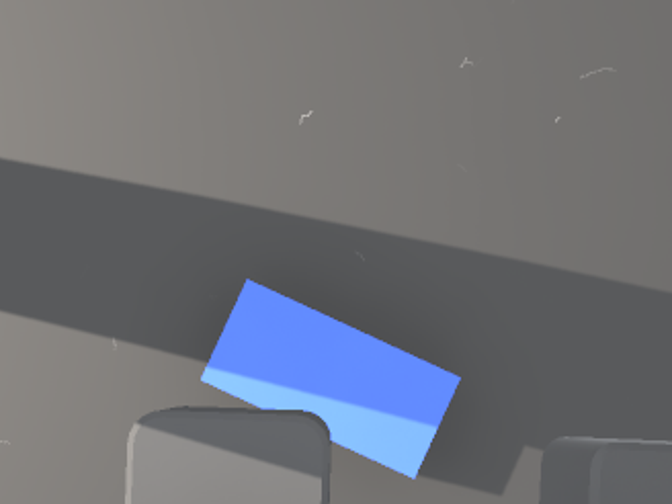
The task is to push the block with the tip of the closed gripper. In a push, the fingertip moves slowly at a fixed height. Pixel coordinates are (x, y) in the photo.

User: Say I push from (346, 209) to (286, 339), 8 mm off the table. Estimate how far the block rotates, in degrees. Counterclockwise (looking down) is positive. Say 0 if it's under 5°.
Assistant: 28
